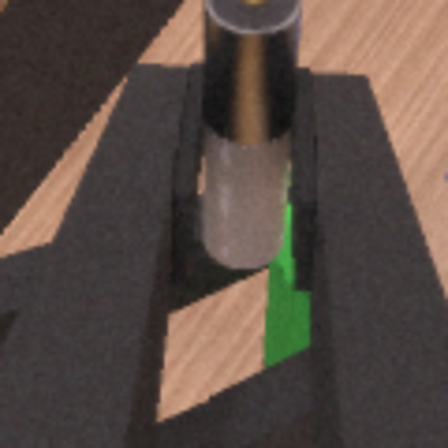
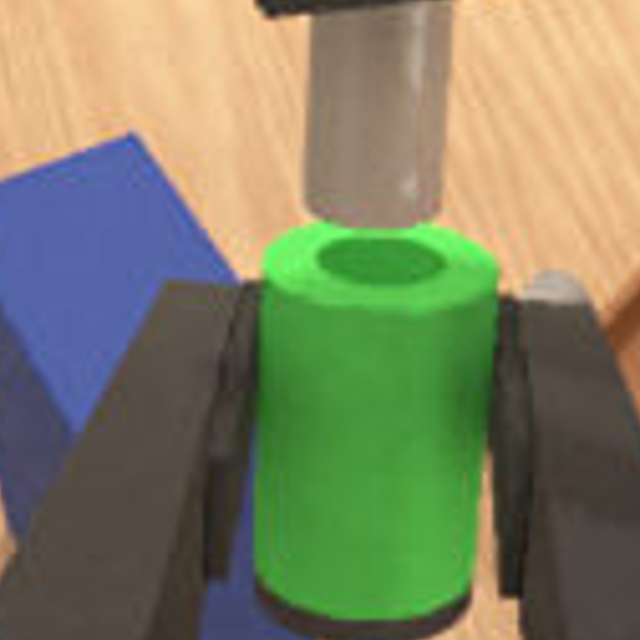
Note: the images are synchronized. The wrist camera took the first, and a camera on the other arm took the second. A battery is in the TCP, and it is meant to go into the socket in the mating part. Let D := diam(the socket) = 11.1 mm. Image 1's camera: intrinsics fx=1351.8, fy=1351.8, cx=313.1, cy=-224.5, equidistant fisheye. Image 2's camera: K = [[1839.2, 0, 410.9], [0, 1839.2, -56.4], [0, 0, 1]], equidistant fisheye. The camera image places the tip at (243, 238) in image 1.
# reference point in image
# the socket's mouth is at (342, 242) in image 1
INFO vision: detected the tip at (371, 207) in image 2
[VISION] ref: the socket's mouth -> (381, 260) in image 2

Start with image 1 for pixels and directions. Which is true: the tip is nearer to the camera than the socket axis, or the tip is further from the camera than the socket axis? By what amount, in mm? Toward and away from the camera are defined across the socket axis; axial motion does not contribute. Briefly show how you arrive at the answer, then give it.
Image 1: tip at (243, 238), socket at (342, 242)
Image 2: tip at (371, 207), socket at (381, 260)
Let g be the gap along the axis, d the offset away from image 1's camera, and s the offset to the right in image 1
s ≈ -13.3 mm
In image 1 it looks -1.2 mm out along the axis: 0.59 g + 0.81 d + 0.05 s = -1.2
In image 2 it looks 3.9 mm out along the axis: 0.92 g + 0.23 d + 0.32 s = 3.9
Solving: g = 11.0 mm, d = -8.7 mm
So: 8.7 mm nearer

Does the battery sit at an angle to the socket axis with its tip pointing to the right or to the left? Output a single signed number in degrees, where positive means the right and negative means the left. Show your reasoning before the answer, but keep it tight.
Tip at (243, 238)
30 mm back along its center line: (249, 84)
If it were straight, that would be at (249, 84)
The difference has a component of 0.0 px to the right
At about 8.84 px/mm, that's 0.0 / 8.84 = 0.0 mm
Its rear end leans asin(0.0 / 30) = 0° that way
So: 0

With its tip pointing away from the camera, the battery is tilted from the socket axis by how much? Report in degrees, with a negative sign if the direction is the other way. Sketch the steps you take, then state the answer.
Tip at (243, 238)
30 mm back along its center line: (249, 84)
If it were straight, that would be at (249, 84)
The difference has a component of 0.0 px further from the camera
At about 6.5 px/mm, that's 0.0 / 6.5 = 0.0 mm
Its rear end leans asin(0.0 / 30) = 0° that way
So: 0

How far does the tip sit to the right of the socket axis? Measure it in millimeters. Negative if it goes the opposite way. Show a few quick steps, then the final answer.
Tip at (243, 238), socket at (342, 242)
Gap along the axis ≈ 11.0 mm
Pushed straight in, it lands at (241, 284)
Its miss has a component of 97.0 px to the left
Scale that way ≈ 7.31 px/mm
Offset = 97.0 / 7.31 = 13.3 mm
So: -13.3
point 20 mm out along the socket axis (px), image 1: (354, 152)
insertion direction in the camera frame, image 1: [-0.06, 0.82, 0.57]
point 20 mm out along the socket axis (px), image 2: (393, 32)
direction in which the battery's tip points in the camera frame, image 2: [-0.06, 0.97, 0.23]
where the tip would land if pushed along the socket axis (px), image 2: (364, 340)

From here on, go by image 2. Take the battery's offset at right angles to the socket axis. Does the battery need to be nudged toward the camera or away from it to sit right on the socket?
Away from it

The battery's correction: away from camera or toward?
Away from the camera.
